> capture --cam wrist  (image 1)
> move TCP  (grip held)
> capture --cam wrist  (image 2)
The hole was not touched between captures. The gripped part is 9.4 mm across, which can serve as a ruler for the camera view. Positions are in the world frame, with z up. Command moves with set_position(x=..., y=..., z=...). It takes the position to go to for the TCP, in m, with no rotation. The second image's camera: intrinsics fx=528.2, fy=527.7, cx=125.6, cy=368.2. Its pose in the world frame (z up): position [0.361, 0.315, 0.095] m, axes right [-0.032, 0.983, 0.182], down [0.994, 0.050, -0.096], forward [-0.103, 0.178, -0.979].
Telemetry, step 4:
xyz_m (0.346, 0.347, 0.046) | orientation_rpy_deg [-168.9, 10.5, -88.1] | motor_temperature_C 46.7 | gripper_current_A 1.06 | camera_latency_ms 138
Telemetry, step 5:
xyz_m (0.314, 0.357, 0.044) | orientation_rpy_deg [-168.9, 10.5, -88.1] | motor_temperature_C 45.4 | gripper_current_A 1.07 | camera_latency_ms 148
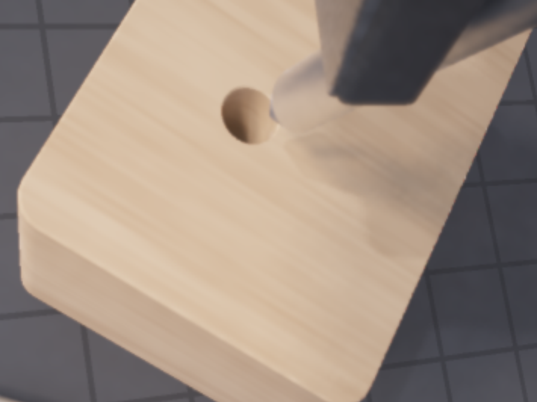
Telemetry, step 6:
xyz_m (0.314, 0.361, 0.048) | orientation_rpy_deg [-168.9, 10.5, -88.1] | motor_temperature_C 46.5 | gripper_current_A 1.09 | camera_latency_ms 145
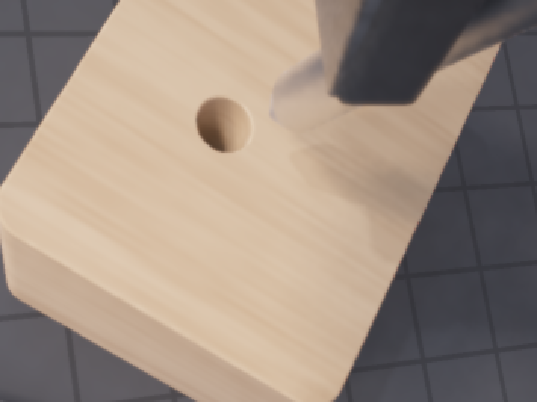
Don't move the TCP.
set_position(x=0.314, y=0.361, z=0.048)
